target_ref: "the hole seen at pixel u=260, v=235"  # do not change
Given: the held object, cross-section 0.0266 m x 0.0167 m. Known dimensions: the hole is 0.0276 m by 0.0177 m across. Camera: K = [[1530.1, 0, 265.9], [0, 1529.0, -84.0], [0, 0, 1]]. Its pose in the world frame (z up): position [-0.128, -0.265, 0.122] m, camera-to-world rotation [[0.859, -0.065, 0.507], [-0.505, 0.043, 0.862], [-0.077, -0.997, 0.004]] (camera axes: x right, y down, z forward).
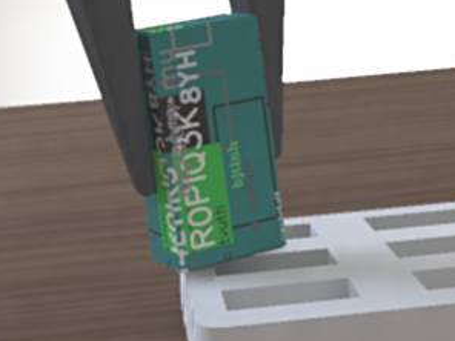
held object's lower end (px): (219, 254)
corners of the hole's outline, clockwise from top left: (202, 233), (310, 223), (319, 236), (207, 247)
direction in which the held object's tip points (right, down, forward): [0.13, 0.99, 0.04]
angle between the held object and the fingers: 4 degrees
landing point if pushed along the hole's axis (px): (220, 265)

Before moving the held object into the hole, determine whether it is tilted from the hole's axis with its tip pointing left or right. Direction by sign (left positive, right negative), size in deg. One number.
-3

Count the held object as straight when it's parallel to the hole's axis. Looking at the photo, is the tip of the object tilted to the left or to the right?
To the right.

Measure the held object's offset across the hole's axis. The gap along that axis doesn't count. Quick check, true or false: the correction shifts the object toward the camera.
False

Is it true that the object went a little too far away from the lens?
No

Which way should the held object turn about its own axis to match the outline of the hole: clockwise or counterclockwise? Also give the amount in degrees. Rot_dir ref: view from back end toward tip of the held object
clockwise, 21 degrees

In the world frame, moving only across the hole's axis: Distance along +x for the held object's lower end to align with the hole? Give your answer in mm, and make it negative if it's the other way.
23

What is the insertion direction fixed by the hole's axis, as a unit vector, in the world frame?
[0.00, 0.00, -1.00]

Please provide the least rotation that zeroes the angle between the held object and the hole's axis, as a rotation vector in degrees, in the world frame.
[0, 4, 0]

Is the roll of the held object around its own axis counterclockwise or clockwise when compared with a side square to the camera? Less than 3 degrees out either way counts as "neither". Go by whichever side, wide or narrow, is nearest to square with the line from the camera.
counterclockwise

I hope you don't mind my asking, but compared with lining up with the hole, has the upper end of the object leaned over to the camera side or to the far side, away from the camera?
Camera side

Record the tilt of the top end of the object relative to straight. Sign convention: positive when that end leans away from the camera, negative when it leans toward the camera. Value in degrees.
-2°
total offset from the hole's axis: 32 mm
